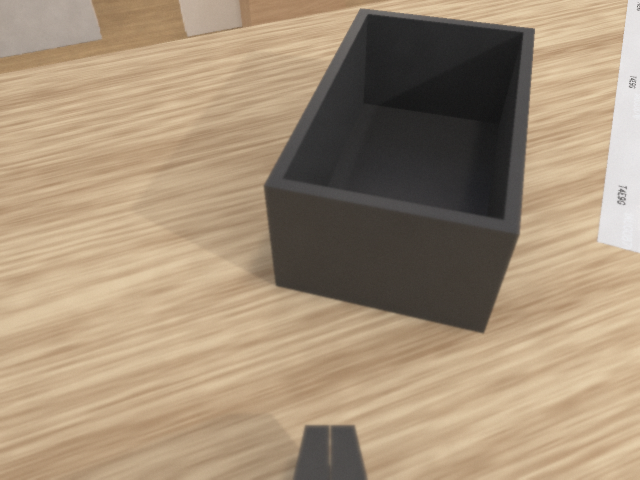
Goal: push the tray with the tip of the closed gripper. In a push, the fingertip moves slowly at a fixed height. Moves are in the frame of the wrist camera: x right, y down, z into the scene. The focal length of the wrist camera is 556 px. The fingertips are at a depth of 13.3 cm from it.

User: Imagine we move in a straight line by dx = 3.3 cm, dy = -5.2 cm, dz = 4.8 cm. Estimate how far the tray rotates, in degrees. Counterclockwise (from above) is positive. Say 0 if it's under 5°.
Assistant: 10

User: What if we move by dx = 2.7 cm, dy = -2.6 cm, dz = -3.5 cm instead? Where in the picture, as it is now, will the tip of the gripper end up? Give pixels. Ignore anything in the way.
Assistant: [488, 387]
